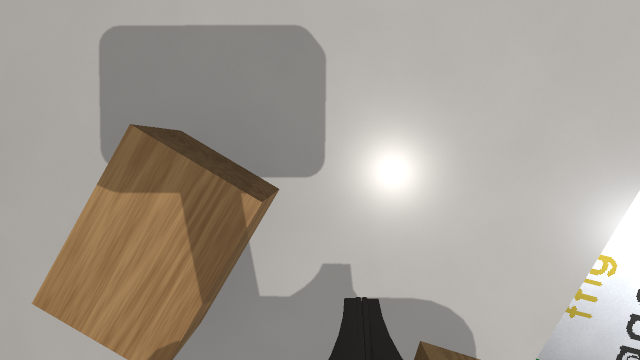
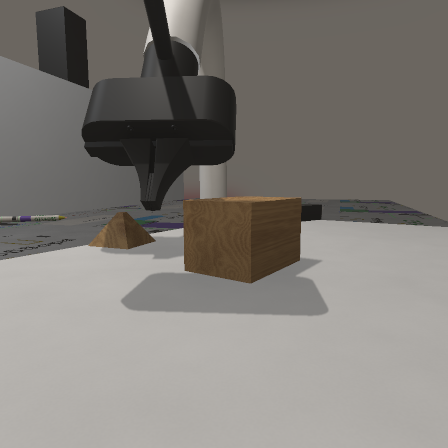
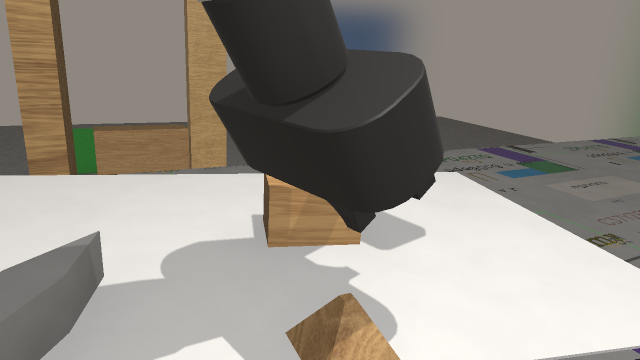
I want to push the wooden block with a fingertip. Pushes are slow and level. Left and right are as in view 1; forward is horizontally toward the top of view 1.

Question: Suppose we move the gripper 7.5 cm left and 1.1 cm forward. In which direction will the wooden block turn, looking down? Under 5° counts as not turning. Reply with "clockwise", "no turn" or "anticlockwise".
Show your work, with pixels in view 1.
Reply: The push goes from (360, 310) to (143, 277).
In view 1, it goes mostly left.
The center of mass is at (171, 239). Projected to the push's height, it's at (153, 248).
The push's line passes below the center of mass.
Pushing left, below the center of mass, turns it clockwise.
Answer: clockwise

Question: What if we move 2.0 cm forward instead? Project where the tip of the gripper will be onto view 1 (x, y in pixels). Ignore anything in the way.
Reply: (360, 253)

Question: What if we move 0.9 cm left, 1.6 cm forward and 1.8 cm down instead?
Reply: (334, 250)

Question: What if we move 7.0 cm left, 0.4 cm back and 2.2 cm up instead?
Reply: (127, 351)

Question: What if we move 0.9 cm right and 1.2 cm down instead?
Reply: (381, 298)

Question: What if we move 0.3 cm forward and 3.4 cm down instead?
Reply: (354, 272)

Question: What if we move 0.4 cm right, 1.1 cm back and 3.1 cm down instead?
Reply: (364, 307)
